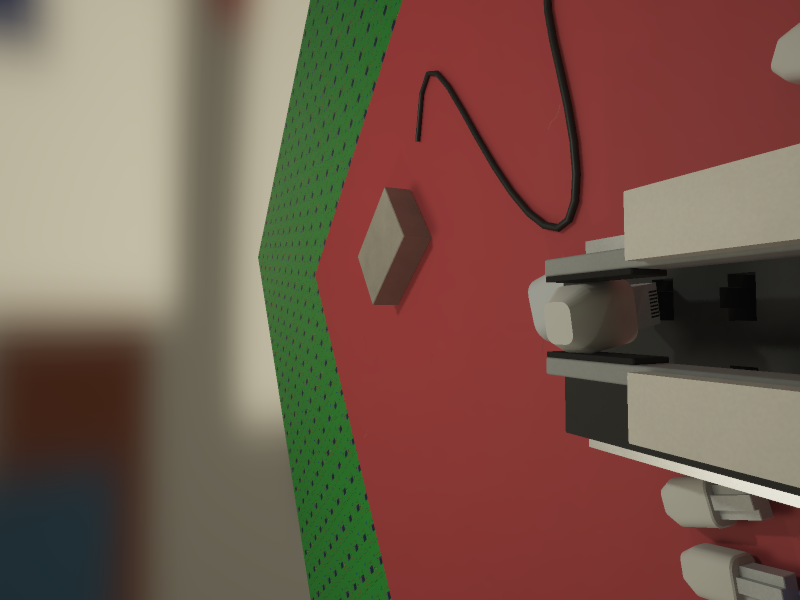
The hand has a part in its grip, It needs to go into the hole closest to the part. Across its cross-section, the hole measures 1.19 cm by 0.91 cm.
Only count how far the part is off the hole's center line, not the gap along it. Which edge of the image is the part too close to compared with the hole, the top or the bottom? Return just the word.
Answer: bottom

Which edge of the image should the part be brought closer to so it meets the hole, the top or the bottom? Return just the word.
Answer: top

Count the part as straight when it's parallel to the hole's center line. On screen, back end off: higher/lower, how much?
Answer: Lower, 8°

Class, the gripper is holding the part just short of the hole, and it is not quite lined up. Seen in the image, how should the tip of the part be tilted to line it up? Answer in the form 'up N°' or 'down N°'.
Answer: down 8°

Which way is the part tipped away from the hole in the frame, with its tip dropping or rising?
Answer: rising

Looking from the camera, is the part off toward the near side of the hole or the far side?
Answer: Far side

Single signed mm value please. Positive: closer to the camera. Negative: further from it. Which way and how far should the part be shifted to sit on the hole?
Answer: 1.7

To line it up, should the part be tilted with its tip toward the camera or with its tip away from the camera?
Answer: Tilt it 6° with its tip toward the camera.

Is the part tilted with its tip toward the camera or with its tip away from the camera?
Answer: It's tilted 6° with its tip away from the camera.
